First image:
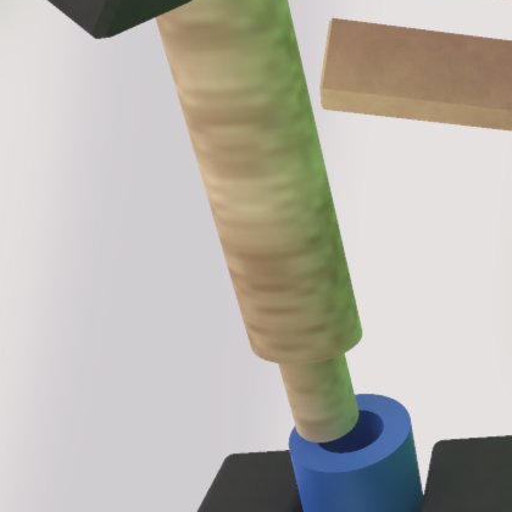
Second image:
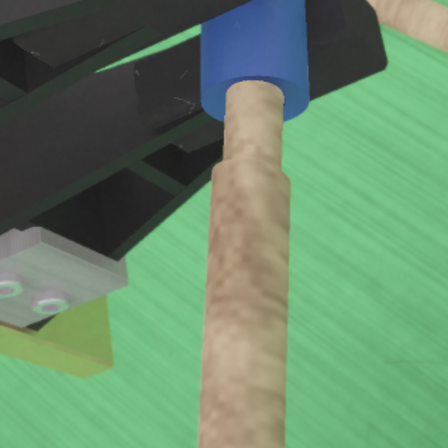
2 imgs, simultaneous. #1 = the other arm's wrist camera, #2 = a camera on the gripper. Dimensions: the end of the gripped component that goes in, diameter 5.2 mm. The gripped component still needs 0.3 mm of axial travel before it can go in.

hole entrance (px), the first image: (350, 430)
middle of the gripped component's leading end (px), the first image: (328, 421)
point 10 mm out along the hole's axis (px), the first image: (329, 329)
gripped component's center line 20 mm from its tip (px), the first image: (275, 215)
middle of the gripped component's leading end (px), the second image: (255, 93)
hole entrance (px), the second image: (255, 102)
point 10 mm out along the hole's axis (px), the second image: (258, 199)
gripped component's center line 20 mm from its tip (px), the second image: (247, 301)
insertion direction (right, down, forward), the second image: [-0.08, -0.91, 0.40]
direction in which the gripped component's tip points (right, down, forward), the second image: [-0.03, -0.91, 0.40]
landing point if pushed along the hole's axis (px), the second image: (254, 90)
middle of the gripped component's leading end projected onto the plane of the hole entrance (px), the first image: (328, 424)

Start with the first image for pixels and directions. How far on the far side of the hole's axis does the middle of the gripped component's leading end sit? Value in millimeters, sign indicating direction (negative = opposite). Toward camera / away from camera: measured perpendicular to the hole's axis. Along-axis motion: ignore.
2

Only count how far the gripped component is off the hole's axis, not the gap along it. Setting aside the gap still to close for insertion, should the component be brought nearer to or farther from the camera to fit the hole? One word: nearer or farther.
nearer

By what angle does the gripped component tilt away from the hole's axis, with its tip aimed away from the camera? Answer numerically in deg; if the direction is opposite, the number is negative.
3

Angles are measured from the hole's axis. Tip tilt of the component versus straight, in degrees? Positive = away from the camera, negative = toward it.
+3°

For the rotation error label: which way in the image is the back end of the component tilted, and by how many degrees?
Left, 2°

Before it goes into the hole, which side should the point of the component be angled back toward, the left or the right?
It should be angled back toward the left.

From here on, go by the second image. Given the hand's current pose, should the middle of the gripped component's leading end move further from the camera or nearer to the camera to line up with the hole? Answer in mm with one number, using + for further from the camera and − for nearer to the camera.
2

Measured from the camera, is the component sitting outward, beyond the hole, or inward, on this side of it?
Inward
